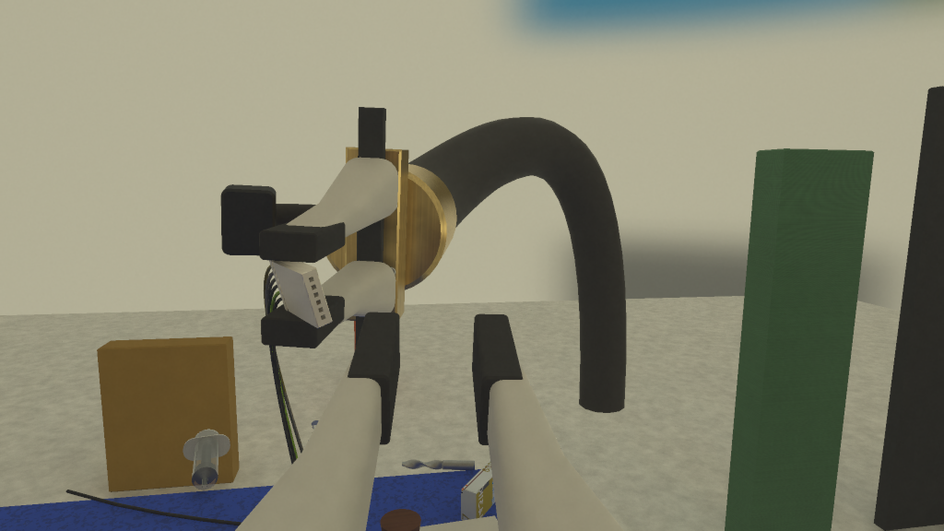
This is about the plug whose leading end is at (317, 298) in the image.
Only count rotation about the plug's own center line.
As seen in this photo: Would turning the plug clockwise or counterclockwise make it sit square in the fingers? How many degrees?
clockwise, 16.7°
